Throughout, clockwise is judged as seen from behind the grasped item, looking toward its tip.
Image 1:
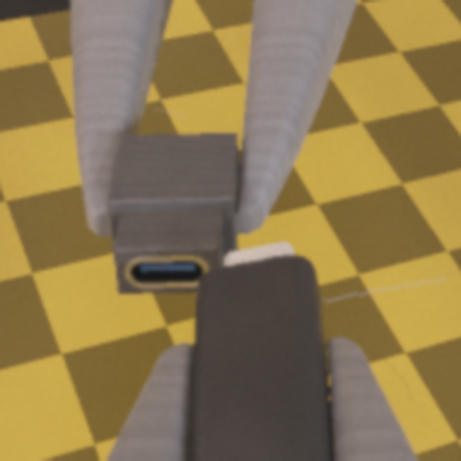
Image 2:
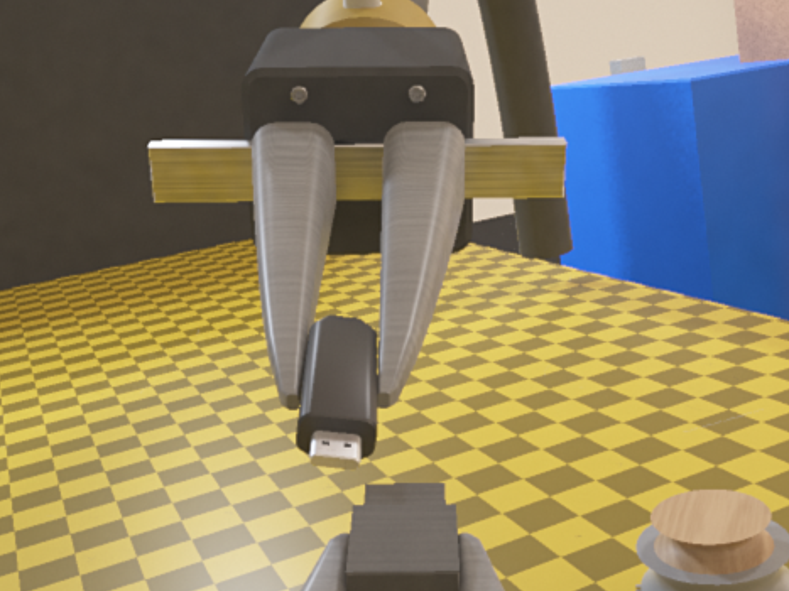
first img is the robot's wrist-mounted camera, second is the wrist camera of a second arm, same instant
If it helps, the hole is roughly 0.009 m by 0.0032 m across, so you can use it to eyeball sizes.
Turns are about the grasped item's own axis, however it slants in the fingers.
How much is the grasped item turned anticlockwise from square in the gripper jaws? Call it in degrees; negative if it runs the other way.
9
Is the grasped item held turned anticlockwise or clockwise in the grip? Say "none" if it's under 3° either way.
anticlockwise
